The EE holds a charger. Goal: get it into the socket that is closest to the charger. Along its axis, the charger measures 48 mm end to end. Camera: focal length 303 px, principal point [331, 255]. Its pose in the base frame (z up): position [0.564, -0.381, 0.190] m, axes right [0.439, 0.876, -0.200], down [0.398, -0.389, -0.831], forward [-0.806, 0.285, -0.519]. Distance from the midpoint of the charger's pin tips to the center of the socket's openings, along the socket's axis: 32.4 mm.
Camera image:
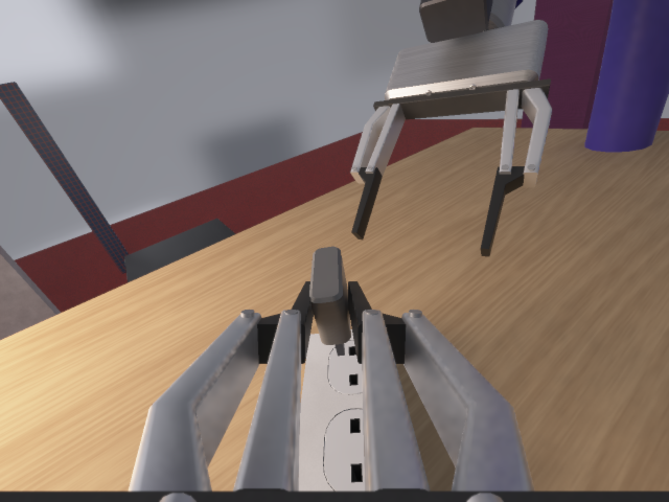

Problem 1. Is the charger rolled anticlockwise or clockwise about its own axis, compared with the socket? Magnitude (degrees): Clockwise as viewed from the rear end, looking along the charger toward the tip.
anticlockwise, 2°

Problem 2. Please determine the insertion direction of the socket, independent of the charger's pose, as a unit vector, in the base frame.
[0.00, 0.00, -1.00]

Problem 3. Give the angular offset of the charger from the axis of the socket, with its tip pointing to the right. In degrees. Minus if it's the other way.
-1

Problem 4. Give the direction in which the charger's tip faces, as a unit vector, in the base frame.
[-0.04, -0.01, -1.00]

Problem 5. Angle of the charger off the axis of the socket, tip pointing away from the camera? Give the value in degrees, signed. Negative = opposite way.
2

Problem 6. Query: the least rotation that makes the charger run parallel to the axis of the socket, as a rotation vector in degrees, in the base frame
[1, -2, 0]

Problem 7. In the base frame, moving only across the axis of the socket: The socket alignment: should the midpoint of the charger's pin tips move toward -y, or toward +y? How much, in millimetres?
+y, 4.1 mm

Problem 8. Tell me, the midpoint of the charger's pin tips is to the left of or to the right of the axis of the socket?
left

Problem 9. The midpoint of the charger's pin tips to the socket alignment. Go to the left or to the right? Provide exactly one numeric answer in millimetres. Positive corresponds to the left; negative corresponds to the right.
-2.9

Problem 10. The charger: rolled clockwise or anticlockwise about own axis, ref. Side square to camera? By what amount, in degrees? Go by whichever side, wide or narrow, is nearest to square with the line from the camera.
clockwise, 8°

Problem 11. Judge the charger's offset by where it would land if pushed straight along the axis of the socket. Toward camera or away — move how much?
4.4 mm away from the camera.

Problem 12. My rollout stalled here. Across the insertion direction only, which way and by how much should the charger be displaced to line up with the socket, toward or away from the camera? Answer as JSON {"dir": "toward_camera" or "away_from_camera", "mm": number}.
{"dir": "away_from_camera", "mm": 4.4}

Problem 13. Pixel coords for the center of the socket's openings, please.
[353, 364]

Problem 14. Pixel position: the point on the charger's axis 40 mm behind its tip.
[328, 281]

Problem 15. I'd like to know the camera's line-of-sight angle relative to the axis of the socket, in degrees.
39°

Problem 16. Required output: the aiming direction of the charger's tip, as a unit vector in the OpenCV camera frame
[0.17, 0.82, 0.55]

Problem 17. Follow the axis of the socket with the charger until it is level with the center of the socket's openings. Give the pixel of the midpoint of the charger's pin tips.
[350, 371]

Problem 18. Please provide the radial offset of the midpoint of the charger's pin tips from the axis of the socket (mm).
5.3 mm
